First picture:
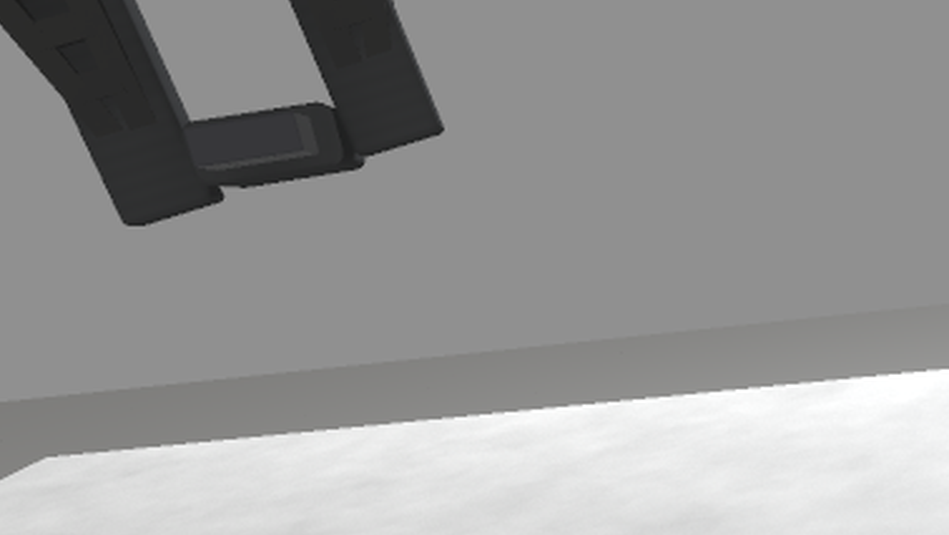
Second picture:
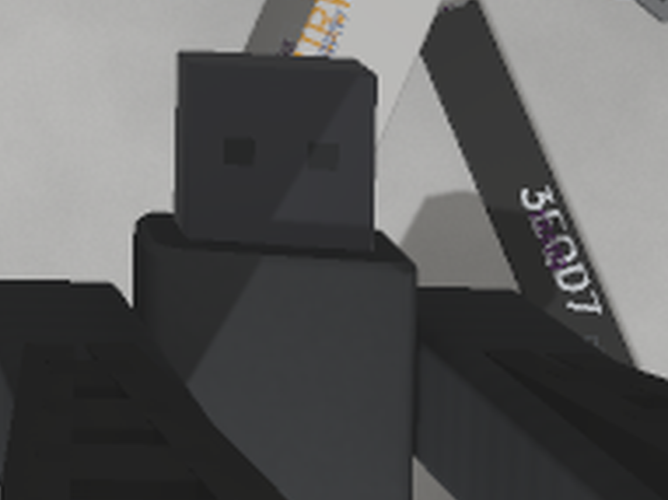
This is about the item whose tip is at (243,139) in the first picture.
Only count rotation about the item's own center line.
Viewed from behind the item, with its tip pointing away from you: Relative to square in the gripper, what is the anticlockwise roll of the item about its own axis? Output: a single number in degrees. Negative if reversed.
8

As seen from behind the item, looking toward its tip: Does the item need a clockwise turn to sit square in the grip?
yes

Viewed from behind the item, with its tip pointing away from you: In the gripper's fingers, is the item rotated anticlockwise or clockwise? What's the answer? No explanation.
anticlockwise
